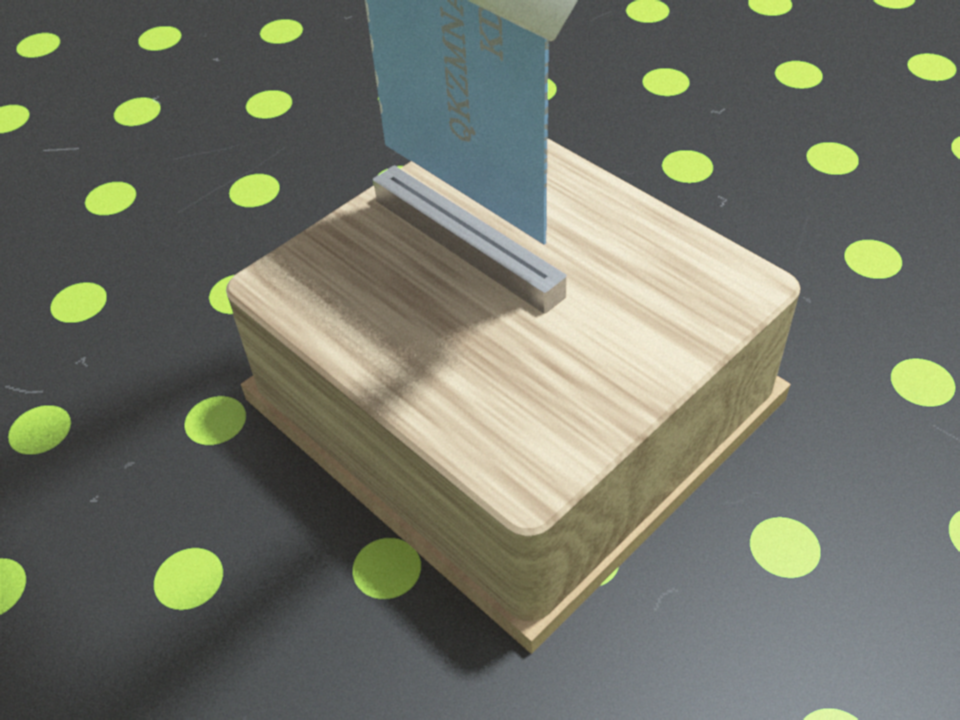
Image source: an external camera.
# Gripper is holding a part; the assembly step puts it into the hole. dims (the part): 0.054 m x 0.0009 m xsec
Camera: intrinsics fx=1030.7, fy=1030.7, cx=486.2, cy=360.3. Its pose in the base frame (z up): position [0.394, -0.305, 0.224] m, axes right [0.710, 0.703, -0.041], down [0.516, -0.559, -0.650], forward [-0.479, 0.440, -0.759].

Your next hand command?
It's lined up and straight, so slide it straight in.
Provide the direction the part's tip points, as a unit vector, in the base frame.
[-0.01, 0.00, -1.00]
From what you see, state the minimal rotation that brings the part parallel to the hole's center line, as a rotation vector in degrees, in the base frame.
[0, 0, 0]
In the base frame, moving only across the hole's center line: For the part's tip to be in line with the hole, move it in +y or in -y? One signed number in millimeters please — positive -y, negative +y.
0
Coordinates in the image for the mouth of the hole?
x=464, y=225
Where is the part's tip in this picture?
x=461, y=192
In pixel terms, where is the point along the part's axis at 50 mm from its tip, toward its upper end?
x=448, y=1
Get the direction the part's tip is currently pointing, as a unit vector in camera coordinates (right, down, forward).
[0.04, 0.65, 0.76]
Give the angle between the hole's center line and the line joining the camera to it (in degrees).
48°
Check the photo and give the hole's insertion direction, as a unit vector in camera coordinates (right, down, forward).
[0.04, 0.65, 0.76]
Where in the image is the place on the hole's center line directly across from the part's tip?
x=462, y=191
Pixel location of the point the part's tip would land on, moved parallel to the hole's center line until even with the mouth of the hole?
x=464, y=225
